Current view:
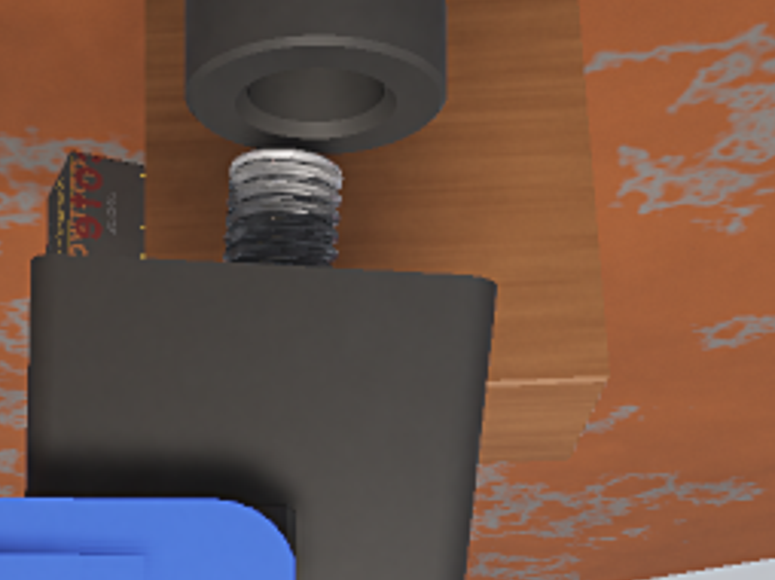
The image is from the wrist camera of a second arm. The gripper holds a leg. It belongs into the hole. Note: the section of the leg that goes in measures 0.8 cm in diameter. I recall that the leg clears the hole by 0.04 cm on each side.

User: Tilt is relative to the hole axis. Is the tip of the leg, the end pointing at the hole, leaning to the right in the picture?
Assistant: Yes
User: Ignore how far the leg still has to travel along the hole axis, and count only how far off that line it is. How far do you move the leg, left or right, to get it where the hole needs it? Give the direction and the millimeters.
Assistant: 2.0 mm right
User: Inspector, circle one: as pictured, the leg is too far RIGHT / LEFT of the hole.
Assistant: Left
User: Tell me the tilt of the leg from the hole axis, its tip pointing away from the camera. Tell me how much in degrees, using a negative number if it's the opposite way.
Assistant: 0.8
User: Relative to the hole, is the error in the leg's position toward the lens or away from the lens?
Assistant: Away from the lens
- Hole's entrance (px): (316, 105)
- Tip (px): (286, 169)
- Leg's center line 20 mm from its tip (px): (266, 456)
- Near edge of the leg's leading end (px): (285, 146)
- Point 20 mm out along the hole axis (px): (318, 412)
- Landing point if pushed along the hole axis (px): (286, 143)
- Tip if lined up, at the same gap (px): (316, 133)
